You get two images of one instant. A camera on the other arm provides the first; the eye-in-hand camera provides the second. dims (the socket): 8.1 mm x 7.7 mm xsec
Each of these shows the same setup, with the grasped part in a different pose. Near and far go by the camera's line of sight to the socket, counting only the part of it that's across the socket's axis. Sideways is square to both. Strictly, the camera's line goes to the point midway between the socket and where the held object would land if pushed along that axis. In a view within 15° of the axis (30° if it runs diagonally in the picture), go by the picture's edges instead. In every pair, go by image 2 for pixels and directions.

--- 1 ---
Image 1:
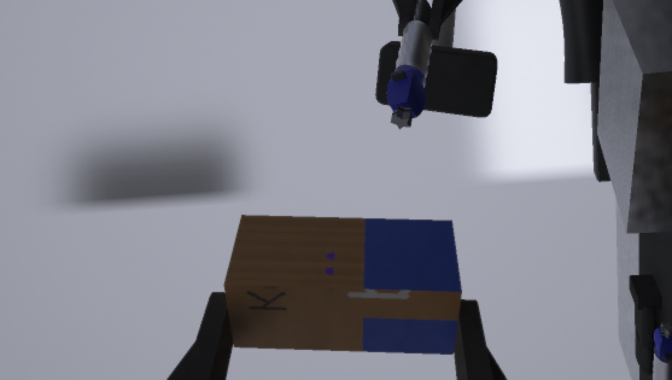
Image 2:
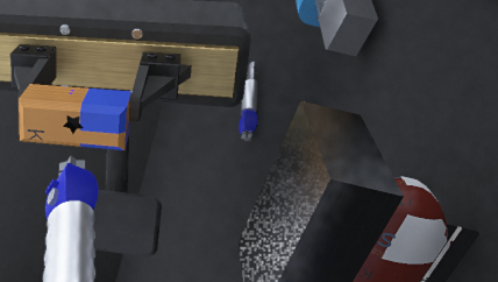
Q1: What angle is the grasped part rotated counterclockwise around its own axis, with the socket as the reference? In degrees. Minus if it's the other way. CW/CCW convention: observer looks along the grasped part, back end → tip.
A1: -28
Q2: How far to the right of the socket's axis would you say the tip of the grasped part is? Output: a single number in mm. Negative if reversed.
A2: 5.0
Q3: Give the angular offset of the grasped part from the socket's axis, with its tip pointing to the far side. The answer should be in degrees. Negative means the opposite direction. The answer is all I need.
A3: -8
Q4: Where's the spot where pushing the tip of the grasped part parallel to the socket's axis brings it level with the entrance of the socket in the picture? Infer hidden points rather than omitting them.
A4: (109, 78)

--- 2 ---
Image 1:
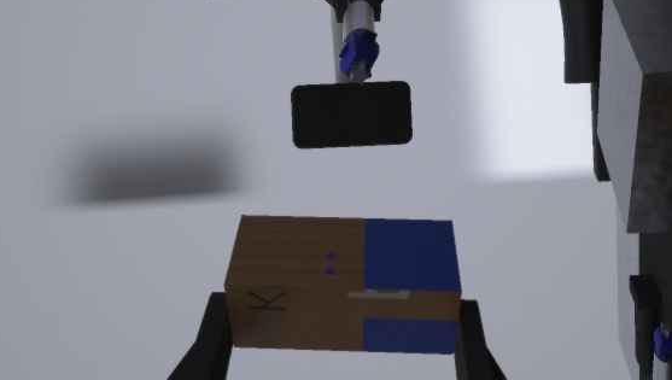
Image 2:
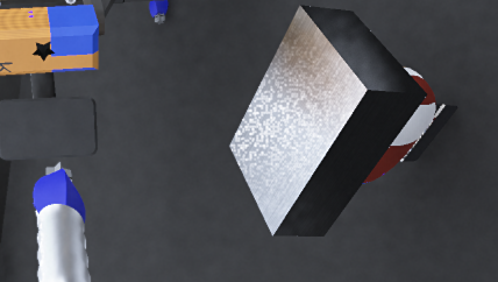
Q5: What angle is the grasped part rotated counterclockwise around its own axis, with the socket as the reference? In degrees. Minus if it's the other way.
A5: 25
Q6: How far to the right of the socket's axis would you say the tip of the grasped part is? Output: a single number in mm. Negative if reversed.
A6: 0.0
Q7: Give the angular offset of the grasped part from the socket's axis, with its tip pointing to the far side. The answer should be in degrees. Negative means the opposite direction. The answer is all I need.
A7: 3
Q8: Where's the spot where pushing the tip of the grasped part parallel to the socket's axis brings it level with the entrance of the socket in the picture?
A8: (43, 50)

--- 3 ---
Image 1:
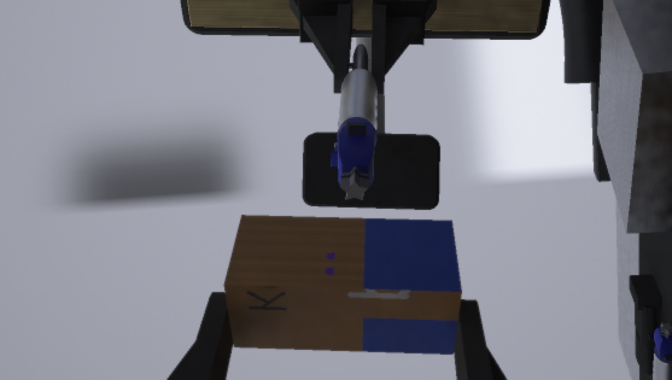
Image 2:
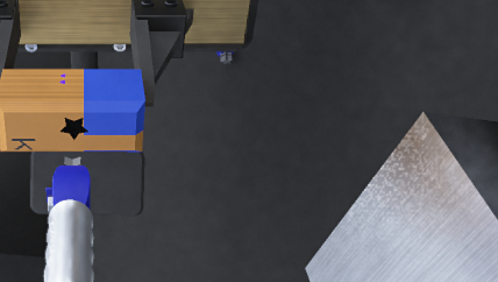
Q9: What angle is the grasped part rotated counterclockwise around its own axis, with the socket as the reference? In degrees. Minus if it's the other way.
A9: 0
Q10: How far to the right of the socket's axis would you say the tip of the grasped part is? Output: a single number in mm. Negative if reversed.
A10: 0.0
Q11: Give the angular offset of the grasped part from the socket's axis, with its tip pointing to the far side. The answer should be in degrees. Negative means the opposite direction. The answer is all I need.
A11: 0
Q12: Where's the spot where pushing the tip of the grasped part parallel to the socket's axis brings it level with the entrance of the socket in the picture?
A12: (74, 127)
